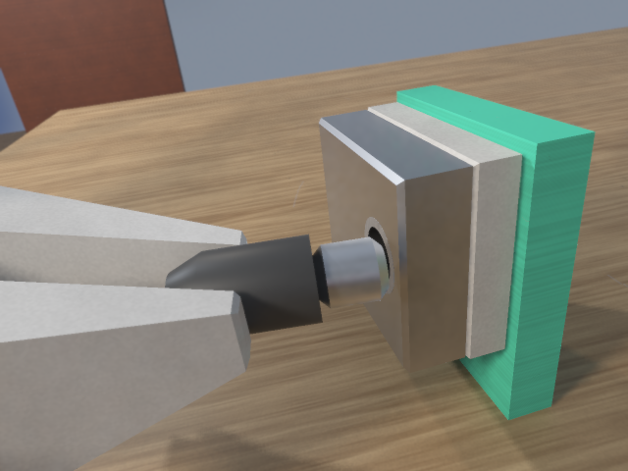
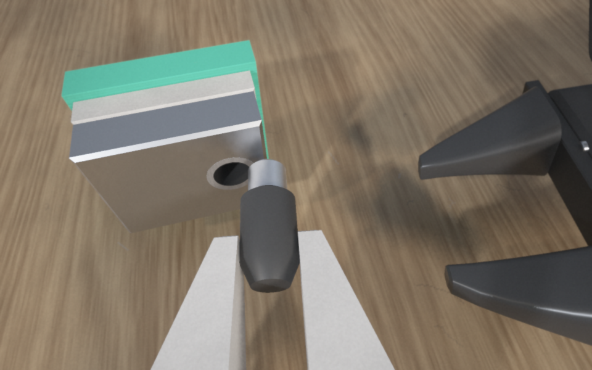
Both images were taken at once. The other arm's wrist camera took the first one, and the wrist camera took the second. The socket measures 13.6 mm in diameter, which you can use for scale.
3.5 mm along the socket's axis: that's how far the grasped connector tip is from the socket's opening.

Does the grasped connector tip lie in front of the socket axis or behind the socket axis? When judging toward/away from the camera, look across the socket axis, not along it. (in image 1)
In front
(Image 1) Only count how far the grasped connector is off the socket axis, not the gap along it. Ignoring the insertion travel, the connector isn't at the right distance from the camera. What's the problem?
It's too close to the camera.
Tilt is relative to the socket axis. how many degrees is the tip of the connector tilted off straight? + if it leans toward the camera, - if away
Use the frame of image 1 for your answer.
+9°
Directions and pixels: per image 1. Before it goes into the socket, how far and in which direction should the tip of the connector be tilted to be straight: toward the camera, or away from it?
9° away from the camera
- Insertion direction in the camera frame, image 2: [-0.24, -0.79, 0.56]
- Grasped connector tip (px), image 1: [384, 267]
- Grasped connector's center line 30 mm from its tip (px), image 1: [237, 290]
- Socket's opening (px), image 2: [232, 174]
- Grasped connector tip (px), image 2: [267, 166]
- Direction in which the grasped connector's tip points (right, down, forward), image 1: [0.99, -0.16, 0.02]
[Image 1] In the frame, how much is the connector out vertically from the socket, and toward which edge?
2.7 mm, toward the bottom edge
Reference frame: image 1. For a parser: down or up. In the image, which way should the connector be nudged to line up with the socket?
up
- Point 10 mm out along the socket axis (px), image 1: [337, 265]
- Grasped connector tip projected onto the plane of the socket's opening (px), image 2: [265, 159]
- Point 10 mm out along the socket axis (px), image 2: [236, 196]
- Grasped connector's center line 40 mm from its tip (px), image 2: [270, 277]
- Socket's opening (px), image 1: [378, 255]
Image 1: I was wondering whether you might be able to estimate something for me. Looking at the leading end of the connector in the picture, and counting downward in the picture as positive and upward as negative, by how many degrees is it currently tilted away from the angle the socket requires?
+4°
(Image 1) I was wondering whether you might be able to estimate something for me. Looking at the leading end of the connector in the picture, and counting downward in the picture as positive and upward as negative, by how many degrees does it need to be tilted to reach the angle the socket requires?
-4°
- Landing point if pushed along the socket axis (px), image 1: [399, 263]
